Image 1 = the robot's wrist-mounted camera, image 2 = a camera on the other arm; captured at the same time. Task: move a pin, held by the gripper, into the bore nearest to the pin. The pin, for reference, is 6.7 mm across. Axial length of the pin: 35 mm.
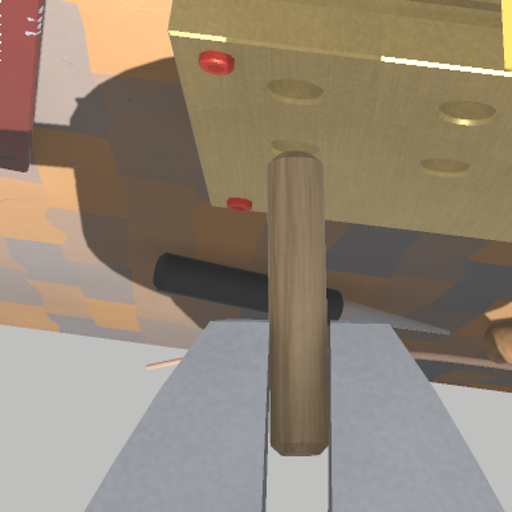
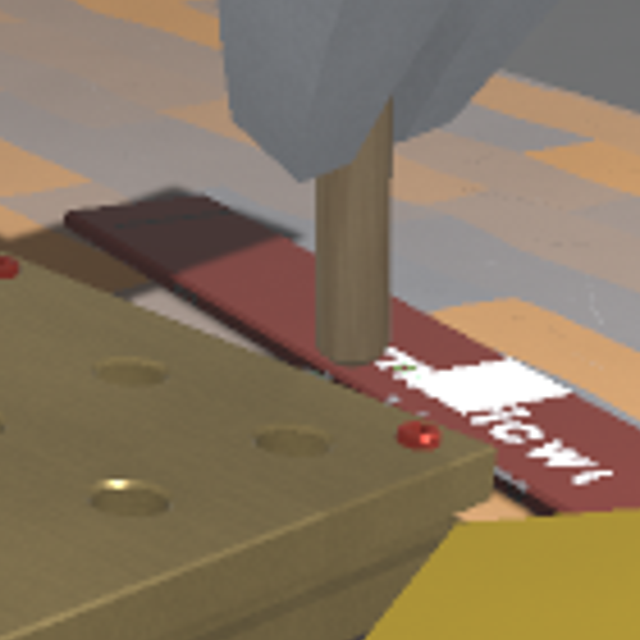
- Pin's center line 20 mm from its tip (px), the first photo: [298, 321]
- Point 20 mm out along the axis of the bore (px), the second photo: [312, 239]
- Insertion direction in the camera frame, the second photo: [-0.06, 0.89, 0.46]
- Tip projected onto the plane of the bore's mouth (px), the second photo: [341, 467]
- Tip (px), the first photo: [295, 156]
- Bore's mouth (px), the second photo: [293, 439]
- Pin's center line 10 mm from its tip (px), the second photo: [353, 255]
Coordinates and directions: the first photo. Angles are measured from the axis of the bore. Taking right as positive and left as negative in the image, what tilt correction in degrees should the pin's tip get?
8°
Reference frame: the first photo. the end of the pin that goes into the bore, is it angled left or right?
left
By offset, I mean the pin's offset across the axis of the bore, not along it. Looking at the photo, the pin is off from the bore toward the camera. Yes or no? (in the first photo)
Yes
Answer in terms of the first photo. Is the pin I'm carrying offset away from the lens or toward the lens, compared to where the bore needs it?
It's offset toward the lens.
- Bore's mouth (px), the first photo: [294, 92]
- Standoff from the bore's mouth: 11.1 mm
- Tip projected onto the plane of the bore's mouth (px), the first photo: [306, 70]
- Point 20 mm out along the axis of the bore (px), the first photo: [275, 242]
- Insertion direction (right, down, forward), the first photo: [0.11, -0.96, 0.24]
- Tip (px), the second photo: [352, 356]
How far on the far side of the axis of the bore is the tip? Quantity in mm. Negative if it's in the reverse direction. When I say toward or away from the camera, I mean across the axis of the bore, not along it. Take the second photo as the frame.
-5.6
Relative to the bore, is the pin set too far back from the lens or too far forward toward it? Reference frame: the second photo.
Too far forward toward the lens, 5.6 mm.
